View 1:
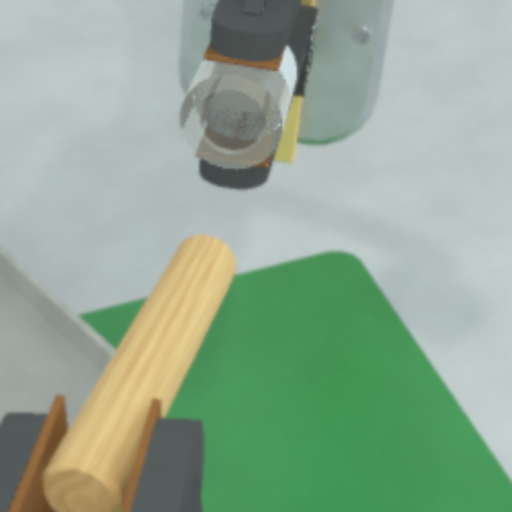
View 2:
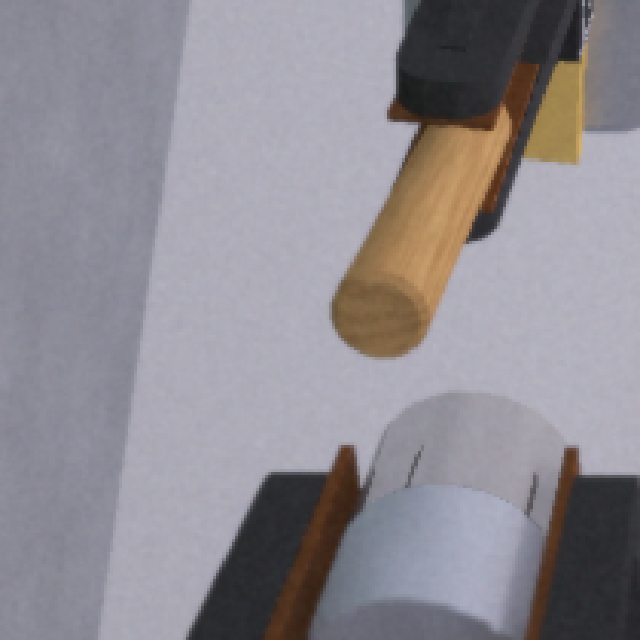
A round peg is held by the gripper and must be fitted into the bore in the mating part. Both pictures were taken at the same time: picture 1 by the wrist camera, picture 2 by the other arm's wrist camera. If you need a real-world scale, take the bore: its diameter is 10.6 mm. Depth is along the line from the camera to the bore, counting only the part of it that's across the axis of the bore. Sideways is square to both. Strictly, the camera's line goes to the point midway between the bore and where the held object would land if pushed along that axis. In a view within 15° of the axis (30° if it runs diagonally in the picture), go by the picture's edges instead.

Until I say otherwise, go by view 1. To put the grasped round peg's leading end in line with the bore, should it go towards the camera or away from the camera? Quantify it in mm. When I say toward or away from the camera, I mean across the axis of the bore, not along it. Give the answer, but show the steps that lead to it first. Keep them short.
View 1: tip at (207,259), bore at (231,122)
View 2: tip at (378,319), bore at (476,472)
Let g be the gap along the axis, d the offset away from view 1's camera, and s the offset to the right in view 1
s ≈ 3.5 mm
In view 1 it looks 21.0 mm out along the axis: 0.43 g + 0.9 d - 0.02 s = 21.0
In view 2 it looks 11.8 mm out along the axis: 0.65 g - 0.36 d + 0.66 s = 11.8
Solving: g = 21.8 mm, d = 13.0 mm
Answer: Towards, 13.0 mm
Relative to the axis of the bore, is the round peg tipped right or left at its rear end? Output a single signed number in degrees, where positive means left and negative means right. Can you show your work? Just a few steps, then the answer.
Tip at (207,259)
50 mm back along its center line: (86,482)
If it were straight, that would be at (134,485)
The difference has a component of 46.3 px left
At about 8.85 px/mm, that's 46.3 / 8.85 = 5.2 mm
Its rear end leans asin(5.2 / 50) = 6° that way, so its tip points right
Answer: 6
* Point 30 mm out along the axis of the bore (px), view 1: (199,209)
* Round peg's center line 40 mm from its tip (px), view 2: (455,160)
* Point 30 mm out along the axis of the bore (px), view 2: (530,280)
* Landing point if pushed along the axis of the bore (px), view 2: (318,464)
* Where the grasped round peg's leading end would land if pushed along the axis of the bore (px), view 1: (228,193)
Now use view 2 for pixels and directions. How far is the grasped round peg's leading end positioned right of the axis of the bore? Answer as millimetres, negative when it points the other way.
-12.7
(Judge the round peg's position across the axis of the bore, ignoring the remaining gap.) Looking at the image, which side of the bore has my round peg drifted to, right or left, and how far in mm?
Left, 12.7 mm
